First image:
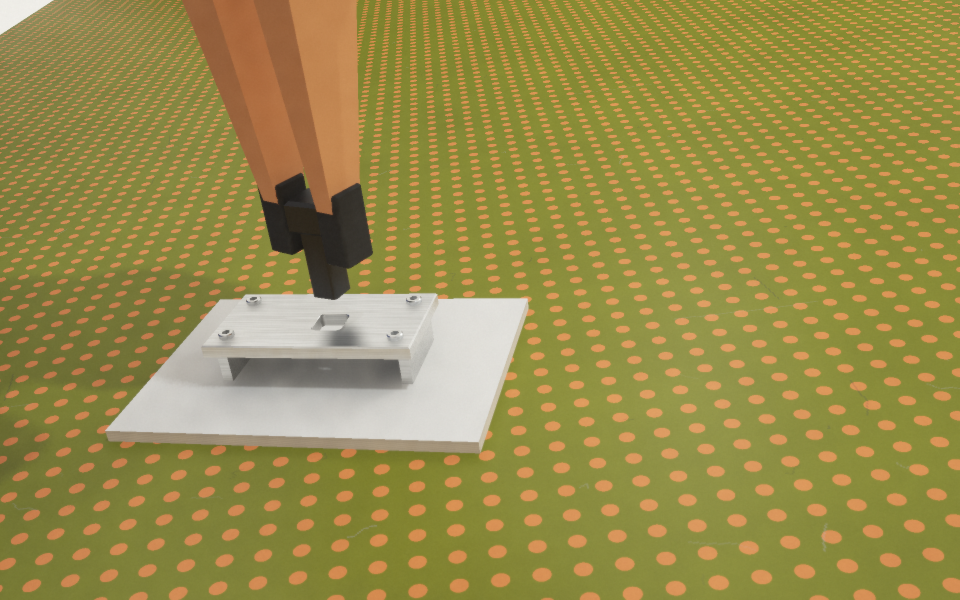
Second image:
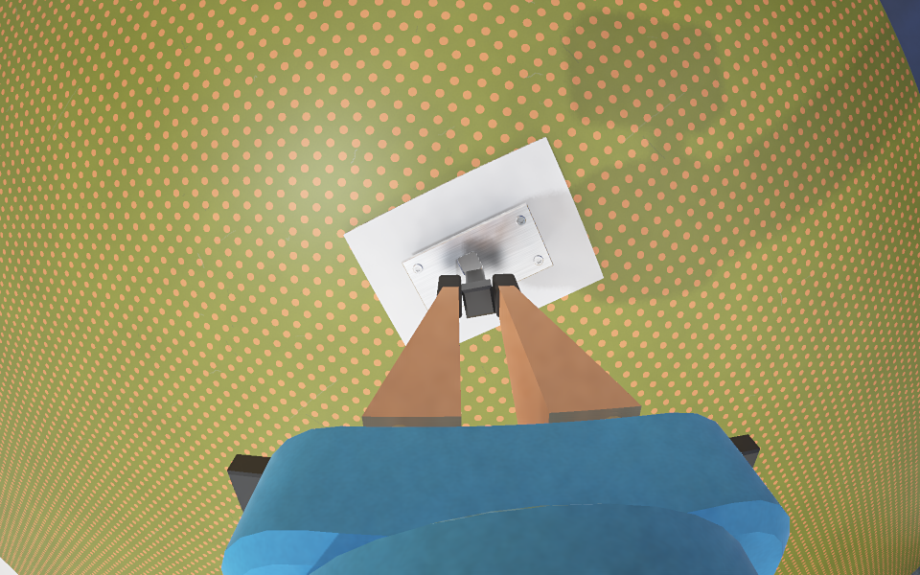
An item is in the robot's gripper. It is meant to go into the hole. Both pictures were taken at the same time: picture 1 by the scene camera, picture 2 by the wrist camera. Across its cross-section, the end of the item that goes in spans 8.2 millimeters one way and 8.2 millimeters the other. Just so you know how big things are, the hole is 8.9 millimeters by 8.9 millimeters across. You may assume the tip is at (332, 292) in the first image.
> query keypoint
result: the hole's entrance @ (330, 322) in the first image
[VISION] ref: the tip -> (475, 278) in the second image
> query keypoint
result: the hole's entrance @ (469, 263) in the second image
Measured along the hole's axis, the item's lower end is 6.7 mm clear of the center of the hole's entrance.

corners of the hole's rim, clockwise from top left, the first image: (321, 314), (350, 314), (340, 330), (310, 329)
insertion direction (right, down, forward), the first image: [0.11, 0.88, 0.47]
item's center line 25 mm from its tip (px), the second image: (478, 298)
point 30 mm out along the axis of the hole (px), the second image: (472, 285)
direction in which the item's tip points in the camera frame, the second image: [-0.01, -0.32, 0.95]
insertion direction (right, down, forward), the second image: [-0.01, -0.32, 0.95]
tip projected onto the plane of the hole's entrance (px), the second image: (475, 274)
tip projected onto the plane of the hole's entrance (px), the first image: (336, 312)
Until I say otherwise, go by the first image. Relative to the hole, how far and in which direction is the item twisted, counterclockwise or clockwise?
It's twisted 15° clockwise.
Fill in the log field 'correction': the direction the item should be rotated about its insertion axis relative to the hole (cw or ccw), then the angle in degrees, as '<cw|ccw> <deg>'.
ccw 15
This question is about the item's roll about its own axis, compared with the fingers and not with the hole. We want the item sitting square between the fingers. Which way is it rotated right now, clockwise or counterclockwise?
Right now it's rotated counterclockwise, by 9°.
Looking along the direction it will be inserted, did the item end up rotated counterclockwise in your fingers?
Yes
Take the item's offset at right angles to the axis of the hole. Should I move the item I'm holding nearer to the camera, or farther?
I should move it nearer.
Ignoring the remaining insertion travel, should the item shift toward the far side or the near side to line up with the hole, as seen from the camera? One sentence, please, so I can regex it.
It should shift toward the near side.
